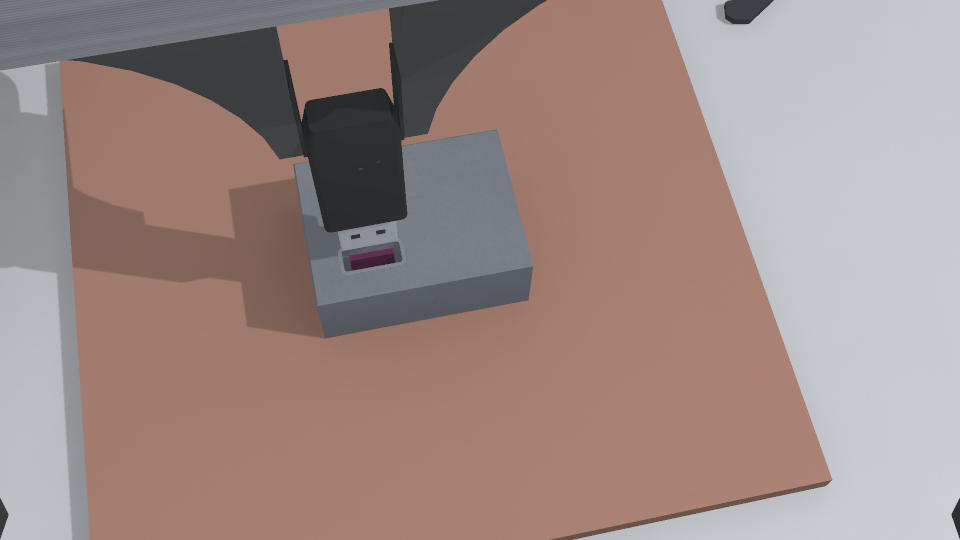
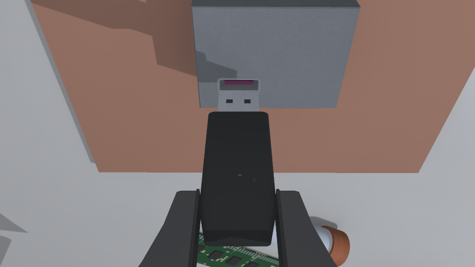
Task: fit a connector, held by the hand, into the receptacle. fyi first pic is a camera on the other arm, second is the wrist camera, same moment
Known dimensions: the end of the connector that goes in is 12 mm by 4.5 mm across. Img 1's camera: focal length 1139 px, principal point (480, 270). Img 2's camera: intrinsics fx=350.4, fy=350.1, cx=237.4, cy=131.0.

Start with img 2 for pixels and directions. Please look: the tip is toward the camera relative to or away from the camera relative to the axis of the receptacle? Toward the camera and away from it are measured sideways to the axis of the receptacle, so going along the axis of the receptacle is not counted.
toward
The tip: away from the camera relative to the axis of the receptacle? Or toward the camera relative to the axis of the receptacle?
toward
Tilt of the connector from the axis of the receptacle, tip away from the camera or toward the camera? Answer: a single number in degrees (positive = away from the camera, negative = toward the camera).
-1
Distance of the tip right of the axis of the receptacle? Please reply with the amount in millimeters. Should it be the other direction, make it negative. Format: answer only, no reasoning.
-0.2
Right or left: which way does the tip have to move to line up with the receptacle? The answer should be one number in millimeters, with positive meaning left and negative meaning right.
-0.2
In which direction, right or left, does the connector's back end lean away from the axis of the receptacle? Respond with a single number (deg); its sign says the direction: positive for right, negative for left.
0
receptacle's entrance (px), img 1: (372, 256)
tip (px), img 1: (368, 237)
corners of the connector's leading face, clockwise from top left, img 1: (338, 232), (394, 222), (398, 241), (341, 251)
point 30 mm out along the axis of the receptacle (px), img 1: (361, 186)
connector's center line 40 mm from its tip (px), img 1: (352, 137)
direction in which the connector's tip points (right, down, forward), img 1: [-0.02, 0.42, 0.91]
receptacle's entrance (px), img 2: (238, 86)
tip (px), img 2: (238, 95)
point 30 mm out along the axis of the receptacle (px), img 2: (239, 152)
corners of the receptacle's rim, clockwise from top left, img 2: (219, 79), (258, 80), (257, 93), (219, 92)
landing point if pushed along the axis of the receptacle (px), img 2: (238, 83)
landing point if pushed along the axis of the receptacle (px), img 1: (370, 251)
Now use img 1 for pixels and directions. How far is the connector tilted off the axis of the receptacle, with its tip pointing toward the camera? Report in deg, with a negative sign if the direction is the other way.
-1
